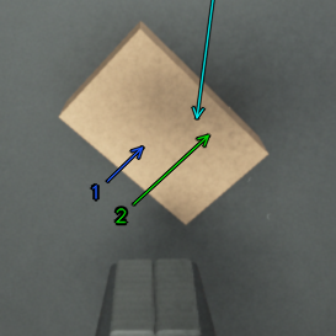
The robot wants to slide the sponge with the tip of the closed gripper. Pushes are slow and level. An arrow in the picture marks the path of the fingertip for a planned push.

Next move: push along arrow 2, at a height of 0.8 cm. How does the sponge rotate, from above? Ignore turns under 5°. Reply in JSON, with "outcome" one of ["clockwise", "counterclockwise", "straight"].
{"outcome": "counterclockwise"}
